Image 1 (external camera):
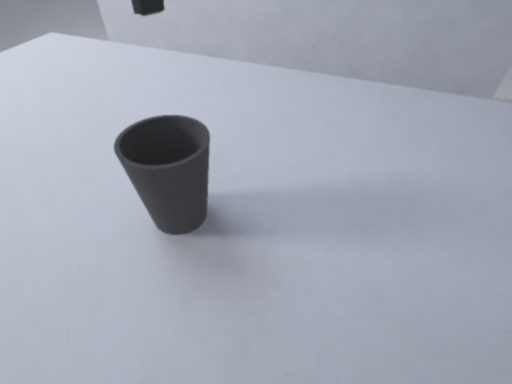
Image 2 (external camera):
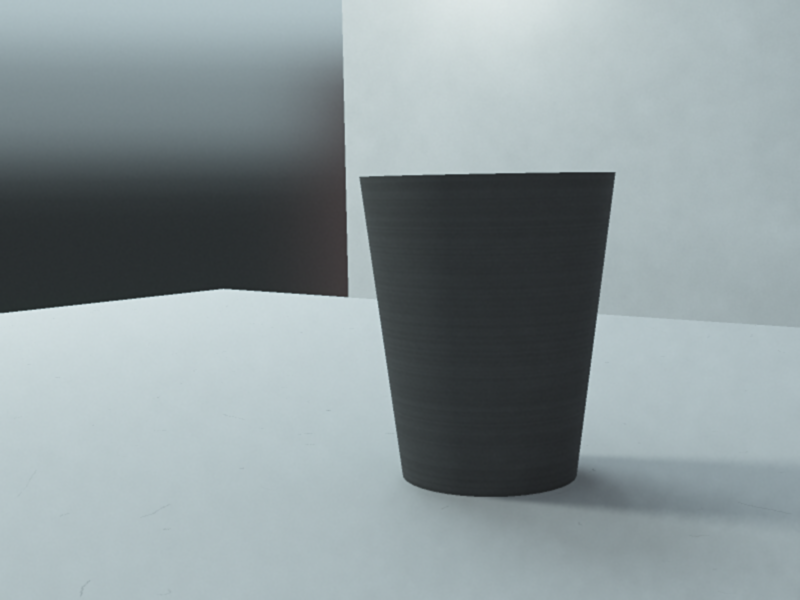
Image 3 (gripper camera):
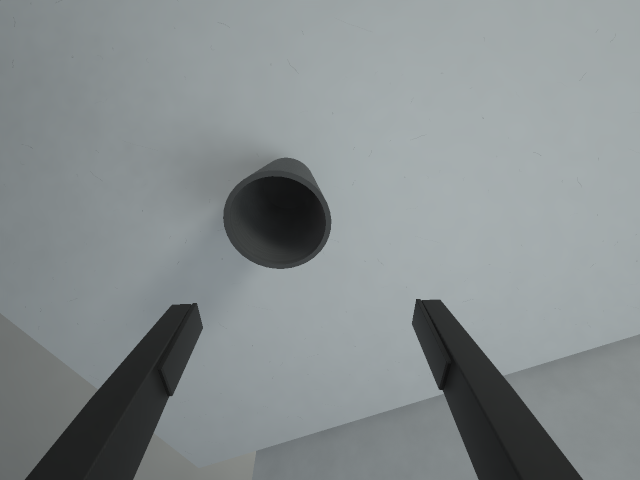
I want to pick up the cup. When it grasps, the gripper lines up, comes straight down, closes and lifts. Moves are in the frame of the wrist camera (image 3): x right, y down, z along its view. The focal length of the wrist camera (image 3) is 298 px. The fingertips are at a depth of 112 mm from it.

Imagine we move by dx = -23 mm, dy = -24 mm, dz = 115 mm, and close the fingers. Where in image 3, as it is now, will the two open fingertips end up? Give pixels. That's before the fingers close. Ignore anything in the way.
[230, 245] and [335, 243]

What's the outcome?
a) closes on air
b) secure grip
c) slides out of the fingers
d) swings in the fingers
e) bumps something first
c

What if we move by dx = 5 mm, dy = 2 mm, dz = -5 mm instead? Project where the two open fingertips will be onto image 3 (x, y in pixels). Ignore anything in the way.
[209, 323] and [431, 319]

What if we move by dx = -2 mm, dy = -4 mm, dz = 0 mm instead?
[194, 305] and [407, 301]

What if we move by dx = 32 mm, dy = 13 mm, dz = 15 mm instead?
[289, 335] and [476, 332]

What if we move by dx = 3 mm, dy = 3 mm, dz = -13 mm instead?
[192, 333] and [433, 329]

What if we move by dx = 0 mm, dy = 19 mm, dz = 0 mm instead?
[200, 365] and [413, 360]

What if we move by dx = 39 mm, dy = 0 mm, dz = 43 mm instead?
[309, 294] and [463, 291]

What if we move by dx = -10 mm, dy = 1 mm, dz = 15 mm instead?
[190, 308] and [378, 305]
